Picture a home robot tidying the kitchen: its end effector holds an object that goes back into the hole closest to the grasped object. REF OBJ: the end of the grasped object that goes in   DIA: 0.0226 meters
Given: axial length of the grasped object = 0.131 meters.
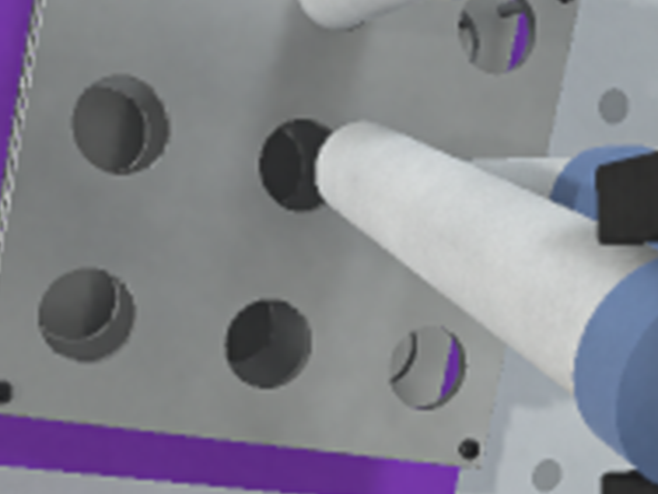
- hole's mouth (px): [303, 165]
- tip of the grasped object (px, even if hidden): [360, 168]
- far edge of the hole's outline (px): [346, 165]
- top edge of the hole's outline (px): [303, 118]
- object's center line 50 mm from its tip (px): [443, 219]
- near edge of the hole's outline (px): [259, 165]
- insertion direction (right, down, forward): [-0.33, -0.14, 0.93]
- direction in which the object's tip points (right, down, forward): [-0.27, -0.32, 0.91]
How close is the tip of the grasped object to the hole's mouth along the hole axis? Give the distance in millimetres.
Unclear at this size: roughly 2 to 28 mm. A closer look would help.
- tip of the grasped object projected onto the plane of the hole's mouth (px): [328, 168]
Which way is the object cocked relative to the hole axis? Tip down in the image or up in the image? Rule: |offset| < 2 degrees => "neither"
up
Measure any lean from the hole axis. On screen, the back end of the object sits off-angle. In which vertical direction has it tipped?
Down
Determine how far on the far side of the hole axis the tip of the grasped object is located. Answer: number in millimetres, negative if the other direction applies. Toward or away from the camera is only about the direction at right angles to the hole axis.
+6.8
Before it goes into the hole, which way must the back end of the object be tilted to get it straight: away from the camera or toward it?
The back end must be tilted 3° away from the camera.
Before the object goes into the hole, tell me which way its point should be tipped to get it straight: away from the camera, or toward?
Toward
